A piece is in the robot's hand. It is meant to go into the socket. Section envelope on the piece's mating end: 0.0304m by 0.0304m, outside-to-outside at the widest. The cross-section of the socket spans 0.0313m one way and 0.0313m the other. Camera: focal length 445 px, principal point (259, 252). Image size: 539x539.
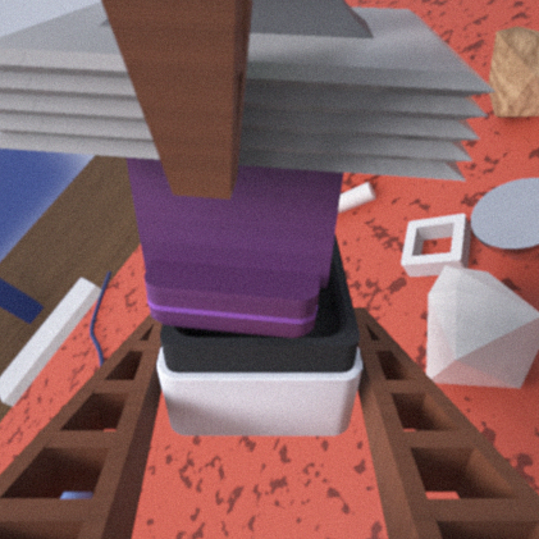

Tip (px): (241, 280)
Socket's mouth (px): (259, 278)
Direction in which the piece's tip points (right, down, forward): [-0.02, 0.80, 0.60]
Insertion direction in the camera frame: [0.00, 0.80, 0.61]
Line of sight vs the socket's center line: 49°
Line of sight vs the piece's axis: 50°
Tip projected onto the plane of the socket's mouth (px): (241, 286)
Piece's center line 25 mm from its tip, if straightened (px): (237, 170)
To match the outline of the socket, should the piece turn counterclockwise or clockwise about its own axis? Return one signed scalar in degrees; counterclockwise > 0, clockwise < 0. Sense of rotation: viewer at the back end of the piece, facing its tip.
7
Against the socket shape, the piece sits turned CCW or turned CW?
CW
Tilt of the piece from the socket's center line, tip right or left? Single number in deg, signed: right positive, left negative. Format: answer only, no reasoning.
-1
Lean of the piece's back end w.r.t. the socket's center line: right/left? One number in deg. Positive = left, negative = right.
-1
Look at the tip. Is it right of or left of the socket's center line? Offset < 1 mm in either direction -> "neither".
Left
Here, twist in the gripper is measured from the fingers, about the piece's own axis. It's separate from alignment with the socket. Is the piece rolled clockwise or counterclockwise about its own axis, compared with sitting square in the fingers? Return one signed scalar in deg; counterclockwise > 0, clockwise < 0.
0
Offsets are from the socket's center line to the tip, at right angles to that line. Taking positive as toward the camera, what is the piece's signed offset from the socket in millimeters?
+2.3 mm
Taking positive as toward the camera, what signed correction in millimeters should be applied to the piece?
-2.3 mm
